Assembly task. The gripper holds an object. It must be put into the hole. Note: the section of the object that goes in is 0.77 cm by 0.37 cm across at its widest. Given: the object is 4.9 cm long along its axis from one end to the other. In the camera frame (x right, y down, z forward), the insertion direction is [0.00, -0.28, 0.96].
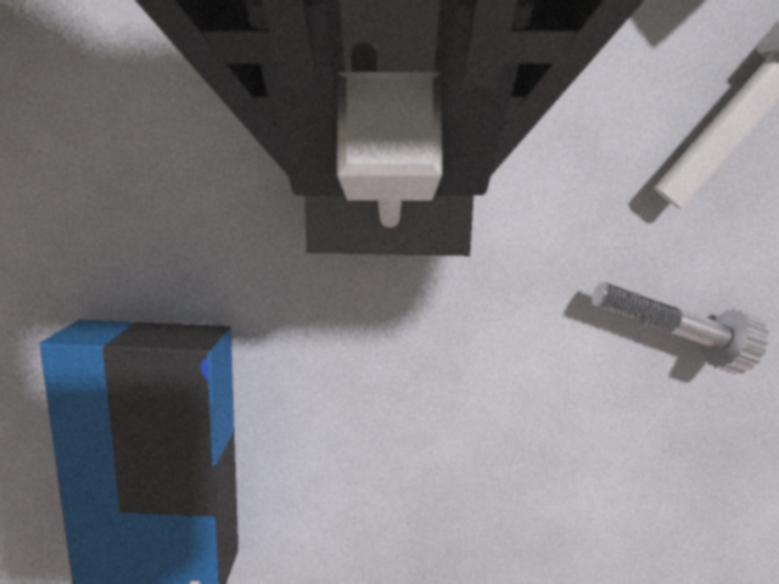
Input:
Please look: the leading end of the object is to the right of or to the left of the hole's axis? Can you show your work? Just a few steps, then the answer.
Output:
Tip at (389, 206), hole at (363, 66)
Gap along the axis ≈ 1.3 mm
Pushed straight in, it lands at (389, 206)
Its miss has a component of 25.8 px to the right
Scale that way ≈ 5.37 px/mm
Offset = 25.8 / 5.37 = 4.8 mm
Answer: Right
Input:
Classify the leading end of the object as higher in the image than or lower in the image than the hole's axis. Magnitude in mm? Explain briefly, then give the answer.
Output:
Tip at (389, 206), hole at (363, 66)
Gap along the axis ≈ 1.3 mm
Pushed straight in, it lands at (389, 206)
Its miss has a component of 139.0 px toward the bottom of the picture
Scale that way ≈ 5.59 px/mm
Offset = 139.0 / 5.59 = 24.9 mm
Answer: 24.9 mm lower
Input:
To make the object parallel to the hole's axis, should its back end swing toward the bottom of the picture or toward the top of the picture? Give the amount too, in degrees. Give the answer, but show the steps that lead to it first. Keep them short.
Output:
Tip at (389, 206)
30 mm back along its center line: (389, 167)
If it were straight, that would be at (389, 232)
The difference has a component of 64.0 px toward the top of the picture
At about 7.3 px/mm, that's 64.0 / 7.3 = 8.8 mm
Its back end leans asin(8.8 / 30) = 17° that way, so its tip points toward the bottom of the picture
Answer: 17° down
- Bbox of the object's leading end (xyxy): [379, 187, 399, 226]
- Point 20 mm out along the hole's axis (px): (356, 50)
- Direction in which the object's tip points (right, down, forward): [0.00, 0.01, 1.00]
